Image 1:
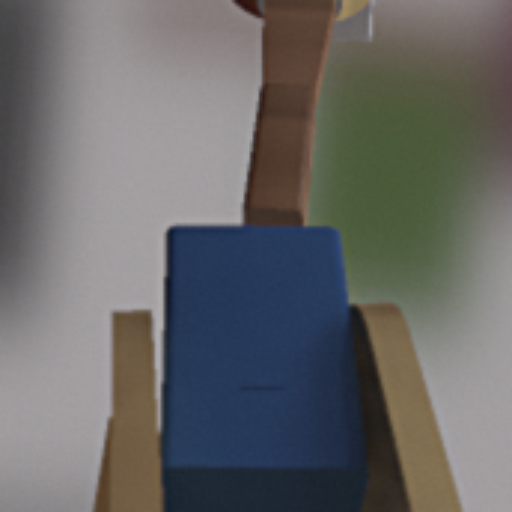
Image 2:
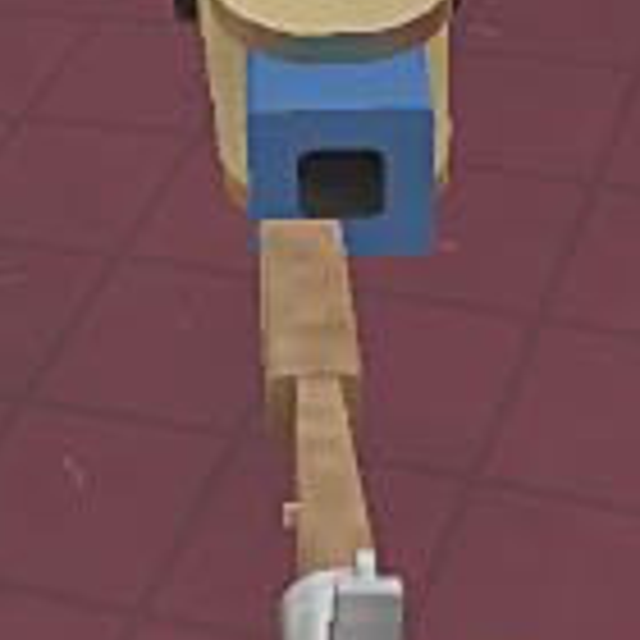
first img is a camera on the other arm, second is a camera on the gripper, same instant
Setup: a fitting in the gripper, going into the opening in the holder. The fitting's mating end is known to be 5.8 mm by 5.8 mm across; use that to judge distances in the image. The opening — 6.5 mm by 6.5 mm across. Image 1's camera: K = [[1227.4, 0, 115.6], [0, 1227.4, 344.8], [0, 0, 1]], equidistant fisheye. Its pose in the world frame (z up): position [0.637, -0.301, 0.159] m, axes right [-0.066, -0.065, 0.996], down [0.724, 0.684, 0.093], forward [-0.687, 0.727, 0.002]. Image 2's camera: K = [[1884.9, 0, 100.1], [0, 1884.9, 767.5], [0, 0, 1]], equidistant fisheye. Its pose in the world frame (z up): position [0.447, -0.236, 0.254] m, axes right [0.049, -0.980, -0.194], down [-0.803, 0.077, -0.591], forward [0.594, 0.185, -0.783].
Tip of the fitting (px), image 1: (273, 231)
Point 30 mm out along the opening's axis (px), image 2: (362, 466)
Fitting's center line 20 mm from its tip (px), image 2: (317, 421)
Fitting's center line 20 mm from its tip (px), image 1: (288, 101)
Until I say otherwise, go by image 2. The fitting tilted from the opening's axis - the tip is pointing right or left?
Left
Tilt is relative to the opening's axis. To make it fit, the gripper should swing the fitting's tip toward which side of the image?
Right
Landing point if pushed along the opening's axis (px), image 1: (279, 319)
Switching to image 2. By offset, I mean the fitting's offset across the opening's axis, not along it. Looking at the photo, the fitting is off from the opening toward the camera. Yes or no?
Yes
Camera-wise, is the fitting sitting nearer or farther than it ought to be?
nearer
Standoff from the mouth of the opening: 11.3 mm
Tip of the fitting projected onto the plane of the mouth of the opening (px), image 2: (294, 158)
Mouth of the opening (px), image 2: (341, 184)
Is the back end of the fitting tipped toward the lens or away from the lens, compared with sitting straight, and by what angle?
Toward the lens, 7°
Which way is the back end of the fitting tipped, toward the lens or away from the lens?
Toward the lens
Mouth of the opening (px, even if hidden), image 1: (250, 289)
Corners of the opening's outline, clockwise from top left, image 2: (297, 151), (384, 149), (384, 217), (299, 219)
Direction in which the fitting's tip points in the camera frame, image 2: [0.03, -0.73, 0.68]
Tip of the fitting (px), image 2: (299, 252)
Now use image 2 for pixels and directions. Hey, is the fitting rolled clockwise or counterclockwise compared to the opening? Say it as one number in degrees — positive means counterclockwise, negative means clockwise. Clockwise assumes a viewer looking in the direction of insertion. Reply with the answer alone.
-3
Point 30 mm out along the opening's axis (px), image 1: (239, 83)
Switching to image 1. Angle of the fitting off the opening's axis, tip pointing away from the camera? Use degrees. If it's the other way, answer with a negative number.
1
